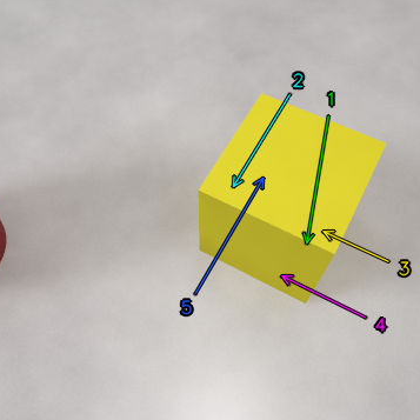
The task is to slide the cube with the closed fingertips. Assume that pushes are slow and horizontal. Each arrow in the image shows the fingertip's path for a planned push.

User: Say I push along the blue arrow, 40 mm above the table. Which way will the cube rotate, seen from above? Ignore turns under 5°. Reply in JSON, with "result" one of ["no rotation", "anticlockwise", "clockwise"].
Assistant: {"result": "clockwise"}
